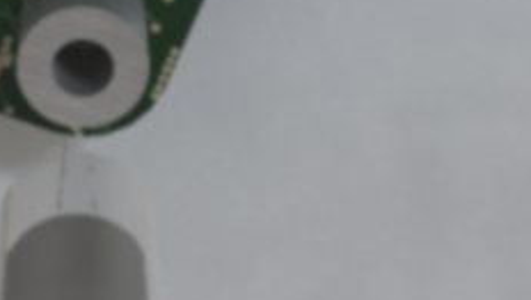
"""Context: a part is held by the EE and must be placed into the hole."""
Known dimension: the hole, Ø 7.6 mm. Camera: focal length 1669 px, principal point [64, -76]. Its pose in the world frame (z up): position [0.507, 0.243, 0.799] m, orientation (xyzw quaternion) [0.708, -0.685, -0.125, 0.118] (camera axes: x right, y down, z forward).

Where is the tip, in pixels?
[76, 148]
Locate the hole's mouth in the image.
[82, 68]
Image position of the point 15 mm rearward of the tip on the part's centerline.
[76, 211]
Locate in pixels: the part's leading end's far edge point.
[76, 161]
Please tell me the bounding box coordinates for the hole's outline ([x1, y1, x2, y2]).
[51, 38, 114, 96]
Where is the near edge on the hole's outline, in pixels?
[83, 38]
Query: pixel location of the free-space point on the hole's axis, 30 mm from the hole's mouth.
[81, 190]
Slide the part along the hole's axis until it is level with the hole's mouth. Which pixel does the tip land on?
[77, 107]
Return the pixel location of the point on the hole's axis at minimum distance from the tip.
[82, 108]
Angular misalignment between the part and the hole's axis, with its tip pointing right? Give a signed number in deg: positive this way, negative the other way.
-0.4
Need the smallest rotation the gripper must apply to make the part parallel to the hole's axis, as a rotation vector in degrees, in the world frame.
[0, -1, 0]
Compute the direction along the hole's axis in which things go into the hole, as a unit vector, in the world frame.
[0.00, 0.00, -1.00]
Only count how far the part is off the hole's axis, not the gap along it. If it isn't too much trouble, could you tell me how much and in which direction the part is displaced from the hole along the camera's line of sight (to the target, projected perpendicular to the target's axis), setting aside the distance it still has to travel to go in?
5.2 mm away from the camera
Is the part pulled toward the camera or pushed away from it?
pushed
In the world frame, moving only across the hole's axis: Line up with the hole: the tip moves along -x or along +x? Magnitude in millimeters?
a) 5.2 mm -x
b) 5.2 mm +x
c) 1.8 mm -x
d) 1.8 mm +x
b
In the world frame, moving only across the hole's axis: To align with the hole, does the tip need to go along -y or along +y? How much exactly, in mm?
0.5 mm -y
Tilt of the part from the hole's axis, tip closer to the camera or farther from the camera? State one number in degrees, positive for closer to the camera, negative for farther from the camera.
-1.4
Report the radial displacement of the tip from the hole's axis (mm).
5.2
